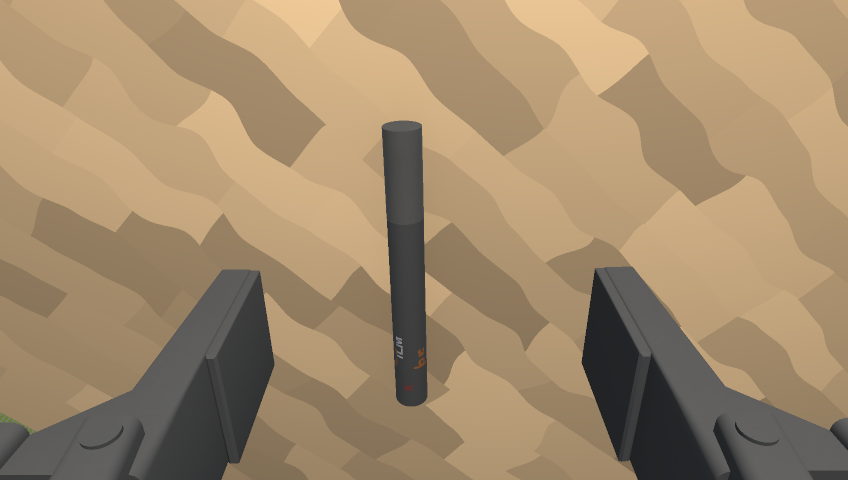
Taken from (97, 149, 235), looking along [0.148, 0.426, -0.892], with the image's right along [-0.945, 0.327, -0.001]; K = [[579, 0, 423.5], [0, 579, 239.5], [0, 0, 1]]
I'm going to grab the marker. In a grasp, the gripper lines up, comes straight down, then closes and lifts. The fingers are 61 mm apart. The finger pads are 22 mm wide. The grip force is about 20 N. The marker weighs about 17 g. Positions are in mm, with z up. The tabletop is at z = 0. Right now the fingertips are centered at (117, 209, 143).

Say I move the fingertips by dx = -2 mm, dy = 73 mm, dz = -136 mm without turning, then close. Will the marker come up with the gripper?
No
